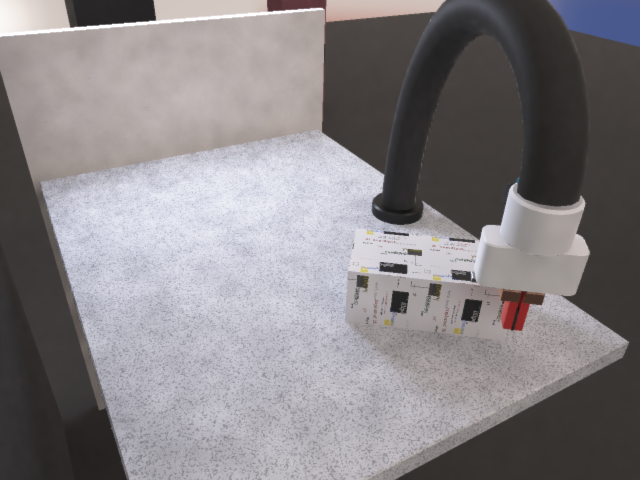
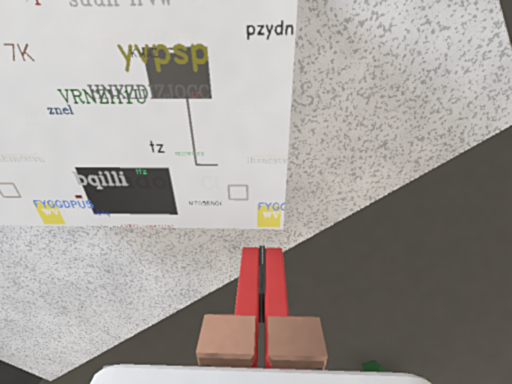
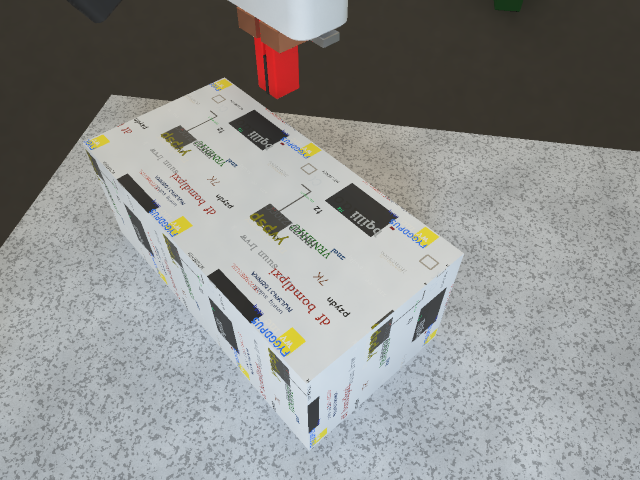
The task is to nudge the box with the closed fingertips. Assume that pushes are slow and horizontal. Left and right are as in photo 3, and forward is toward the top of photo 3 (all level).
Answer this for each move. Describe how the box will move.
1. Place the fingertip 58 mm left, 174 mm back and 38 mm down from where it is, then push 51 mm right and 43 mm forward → It slides along with almost no turn.
